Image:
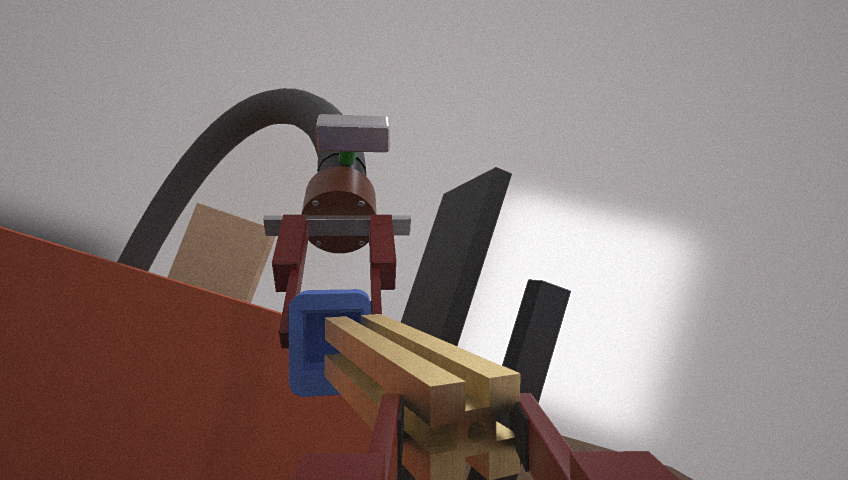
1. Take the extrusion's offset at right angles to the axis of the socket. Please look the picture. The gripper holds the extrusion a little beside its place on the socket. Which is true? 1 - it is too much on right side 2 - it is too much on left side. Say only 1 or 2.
1
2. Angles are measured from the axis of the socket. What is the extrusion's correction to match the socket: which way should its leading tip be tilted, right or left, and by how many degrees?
Right, 17 degrees
